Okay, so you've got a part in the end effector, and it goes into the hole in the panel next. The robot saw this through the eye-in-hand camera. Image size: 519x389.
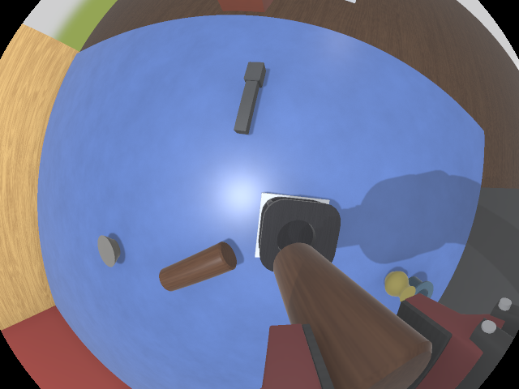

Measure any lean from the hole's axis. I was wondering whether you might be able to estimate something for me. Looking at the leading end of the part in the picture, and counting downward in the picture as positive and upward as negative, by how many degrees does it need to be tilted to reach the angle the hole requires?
-3.8°

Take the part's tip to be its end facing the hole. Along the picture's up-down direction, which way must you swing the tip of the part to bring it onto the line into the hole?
Upward

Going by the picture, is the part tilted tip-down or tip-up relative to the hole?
tip-down

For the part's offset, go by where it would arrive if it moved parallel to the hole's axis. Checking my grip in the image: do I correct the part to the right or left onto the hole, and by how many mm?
Right, 6.0 mm

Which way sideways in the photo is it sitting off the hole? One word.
left

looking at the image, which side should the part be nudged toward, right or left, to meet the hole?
right

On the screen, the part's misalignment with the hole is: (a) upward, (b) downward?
(b) downward
